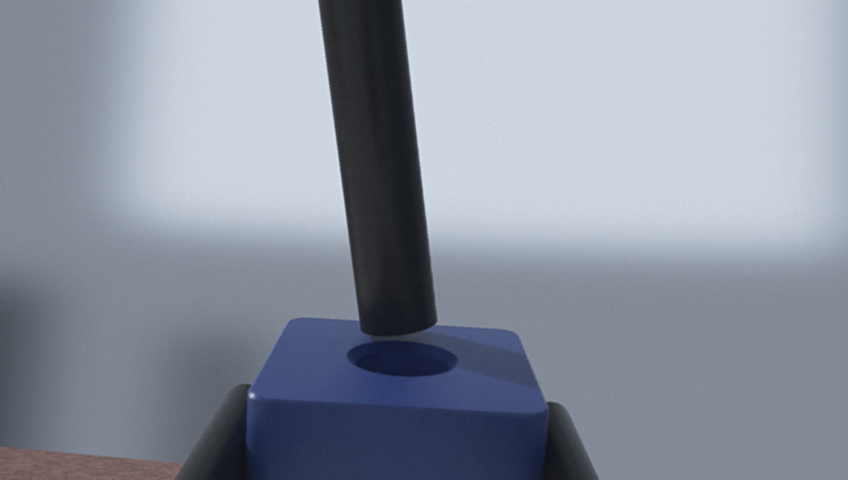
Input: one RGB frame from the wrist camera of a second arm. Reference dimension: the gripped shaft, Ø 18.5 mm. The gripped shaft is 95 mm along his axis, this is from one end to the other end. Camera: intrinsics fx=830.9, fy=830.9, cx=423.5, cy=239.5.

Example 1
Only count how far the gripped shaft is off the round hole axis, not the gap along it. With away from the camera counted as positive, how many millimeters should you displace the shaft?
-15.5 mm
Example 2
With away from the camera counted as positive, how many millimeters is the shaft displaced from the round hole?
15.5 mm
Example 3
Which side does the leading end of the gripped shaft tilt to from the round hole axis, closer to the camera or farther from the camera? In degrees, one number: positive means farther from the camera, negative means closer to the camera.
0
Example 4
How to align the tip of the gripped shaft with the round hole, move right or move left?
right
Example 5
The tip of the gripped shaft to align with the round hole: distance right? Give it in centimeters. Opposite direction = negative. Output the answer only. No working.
0.13
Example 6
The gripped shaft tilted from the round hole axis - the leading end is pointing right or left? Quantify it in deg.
10° right
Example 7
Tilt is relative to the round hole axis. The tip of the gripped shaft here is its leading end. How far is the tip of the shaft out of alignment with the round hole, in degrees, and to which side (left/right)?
10 degrees, right
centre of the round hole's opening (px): [402, 357]
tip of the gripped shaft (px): [399, 324]
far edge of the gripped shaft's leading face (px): [399, 313]
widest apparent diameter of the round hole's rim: 94 px
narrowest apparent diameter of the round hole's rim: 30 px
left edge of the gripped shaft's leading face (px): [360, 328]
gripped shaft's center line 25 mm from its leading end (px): [386, 220]
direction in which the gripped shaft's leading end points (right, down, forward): [0.11, 0.98, 0.19]
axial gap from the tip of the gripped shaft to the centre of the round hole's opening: 0.31 cm
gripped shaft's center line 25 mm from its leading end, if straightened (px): [405, 220]
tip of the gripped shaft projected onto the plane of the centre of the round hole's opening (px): [398, 336]
